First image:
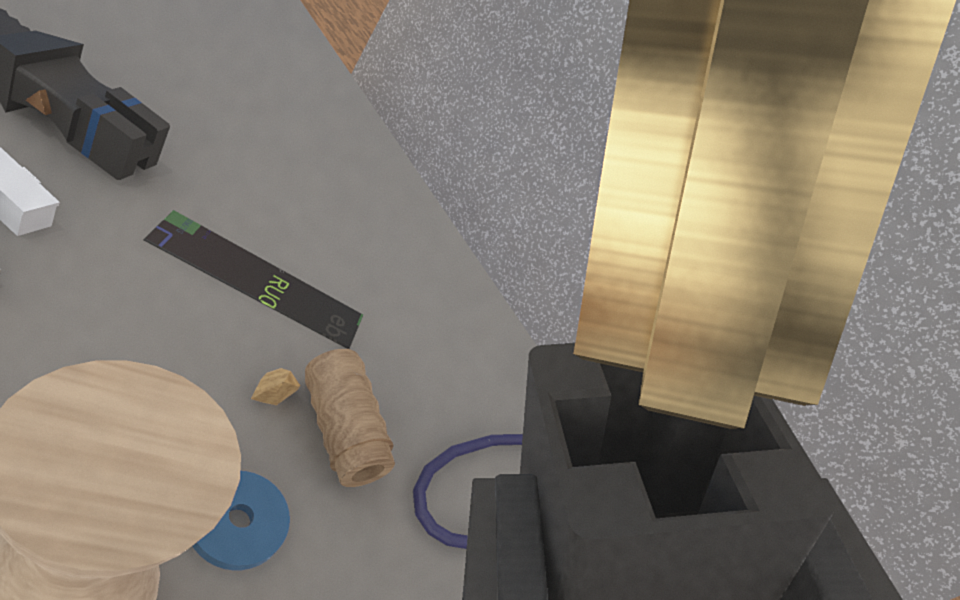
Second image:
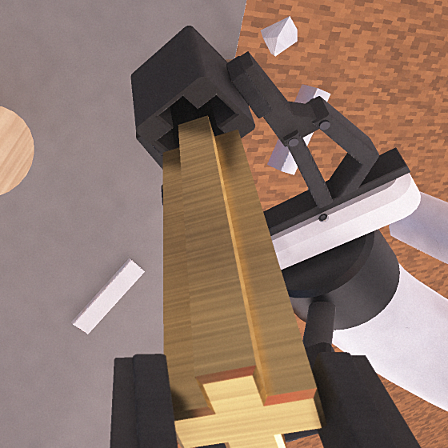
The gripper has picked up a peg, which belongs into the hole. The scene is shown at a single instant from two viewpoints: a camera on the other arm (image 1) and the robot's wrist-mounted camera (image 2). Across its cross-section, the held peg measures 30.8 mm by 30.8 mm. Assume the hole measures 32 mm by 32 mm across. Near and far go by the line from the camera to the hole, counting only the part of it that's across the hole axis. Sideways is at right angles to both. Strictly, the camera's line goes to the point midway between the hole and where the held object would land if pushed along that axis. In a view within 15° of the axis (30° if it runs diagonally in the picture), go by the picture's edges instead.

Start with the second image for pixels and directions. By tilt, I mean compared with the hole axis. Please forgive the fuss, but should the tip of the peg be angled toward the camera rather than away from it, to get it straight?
Yes
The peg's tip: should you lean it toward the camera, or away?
toward
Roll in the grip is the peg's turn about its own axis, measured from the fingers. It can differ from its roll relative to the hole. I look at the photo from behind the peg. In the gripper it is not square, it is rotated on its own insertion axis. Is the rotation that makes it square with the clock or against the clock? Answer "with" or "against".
with
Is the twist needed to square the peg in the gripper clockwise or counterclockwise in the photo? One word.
clockwise
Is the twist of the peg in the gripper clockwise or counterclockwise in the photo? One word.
counterclockwise
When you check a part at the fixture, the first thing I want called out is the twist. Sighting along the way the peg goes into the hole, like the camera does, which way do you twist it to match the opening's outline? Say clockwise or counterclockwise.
counterclockwise
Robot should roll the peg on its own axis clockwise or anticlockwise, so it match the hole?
anticlockwise
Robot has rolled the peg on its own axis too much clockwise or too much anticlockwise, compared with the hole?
clockwise
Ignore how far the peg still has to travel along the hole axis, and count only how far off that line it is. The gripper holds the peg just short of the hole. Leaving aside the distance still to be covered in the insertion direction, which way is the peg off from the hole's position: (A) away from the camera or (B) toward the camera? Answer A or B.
A
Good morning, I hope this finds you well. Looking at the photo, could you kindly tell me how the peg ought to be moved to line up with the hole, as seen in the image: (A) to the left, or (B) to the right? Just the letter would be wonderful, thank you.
A
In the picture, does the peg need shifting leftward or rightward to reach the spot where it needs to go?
It needs shifting leftward.
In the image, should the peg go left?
Yes
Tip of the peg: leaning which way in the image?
Right
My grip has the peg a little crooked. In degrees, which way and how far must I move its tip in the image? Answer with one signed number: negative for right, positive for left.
2°
